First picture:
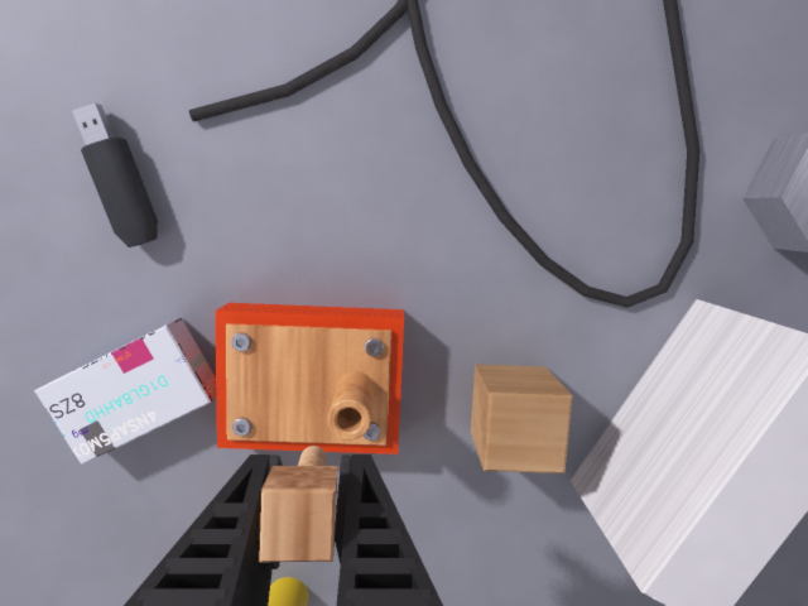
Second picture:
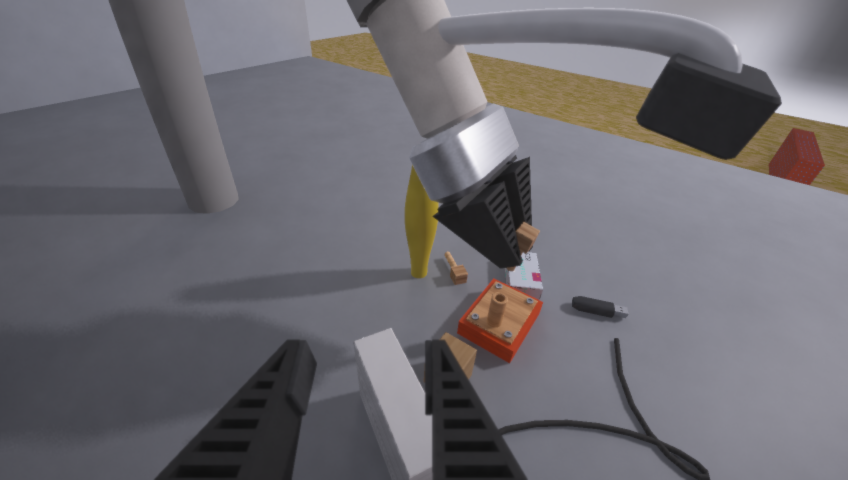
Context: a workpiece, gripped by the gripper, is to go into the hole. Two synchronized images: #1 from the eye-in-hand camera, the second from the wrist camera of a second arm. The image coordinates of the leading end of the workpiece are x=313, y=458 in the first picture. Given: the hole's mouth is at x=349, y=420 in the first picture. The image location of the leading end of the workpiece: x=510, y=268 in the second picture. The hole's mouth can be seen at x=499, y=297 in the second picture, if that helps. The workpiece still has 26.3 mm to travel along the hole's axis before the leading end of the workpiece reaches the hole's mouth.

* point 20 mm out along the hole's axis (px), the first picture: x=342, y=450
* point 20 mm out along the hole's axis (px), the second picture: x=504, y=278
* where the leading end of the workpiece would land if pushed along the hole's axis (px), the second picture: x=504, y=293
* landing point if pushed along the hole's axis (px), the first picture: x=326, y=417
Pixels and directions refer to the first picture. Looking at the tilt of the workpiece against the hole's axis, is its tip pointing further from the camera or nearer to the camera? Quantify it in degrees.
10° further
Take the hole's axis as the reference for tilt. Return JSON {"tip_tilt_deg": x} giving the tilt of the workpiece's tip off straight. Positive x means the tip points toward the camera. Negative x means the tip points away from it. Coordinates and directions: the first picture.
{"tip_tilt_deg": -10}
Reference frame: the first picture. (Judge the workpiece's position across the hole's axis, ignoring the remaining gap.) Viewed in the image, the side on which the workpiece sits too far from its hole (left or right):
Left
